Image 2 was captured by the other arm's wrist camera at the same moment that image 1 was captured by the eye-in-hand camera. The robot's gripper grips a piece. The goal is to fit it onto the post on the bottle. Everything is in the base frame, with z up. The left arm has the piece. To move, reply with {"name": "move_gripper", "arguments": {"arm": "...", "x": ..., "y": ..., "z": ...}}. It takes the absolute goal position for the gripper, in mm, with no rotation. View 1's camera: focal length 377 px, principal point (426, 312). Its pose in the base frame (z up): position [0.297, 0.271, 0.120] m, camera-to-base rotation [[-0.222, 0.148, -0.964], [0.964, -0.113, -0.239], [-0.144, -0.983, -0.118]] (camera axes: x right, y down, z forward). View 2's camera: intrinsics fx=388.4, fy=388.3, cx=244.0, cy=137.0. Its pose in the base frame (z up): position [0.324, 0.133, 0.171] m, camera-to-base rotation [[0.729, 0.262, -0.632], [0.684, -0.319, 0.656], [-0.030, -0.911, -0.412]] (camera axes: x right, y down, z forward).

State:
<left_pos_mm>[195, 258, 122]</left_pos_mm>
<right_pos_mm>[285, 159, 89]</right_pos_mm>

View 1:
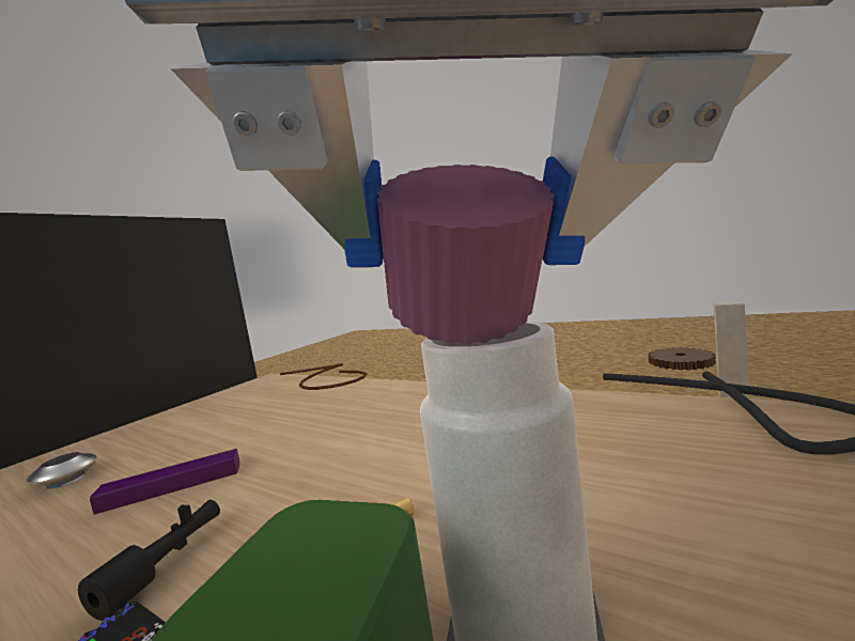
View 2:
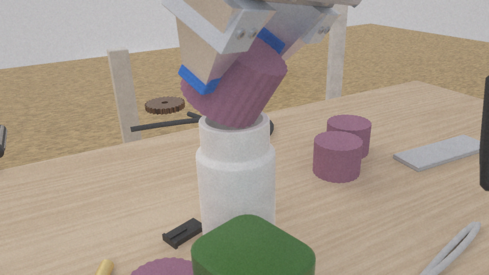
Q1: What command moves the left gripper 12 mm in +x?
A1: {"name": "move_gripper", "arguments": {"arm": "left", "x": 207, "y": 258, "z": 122}}
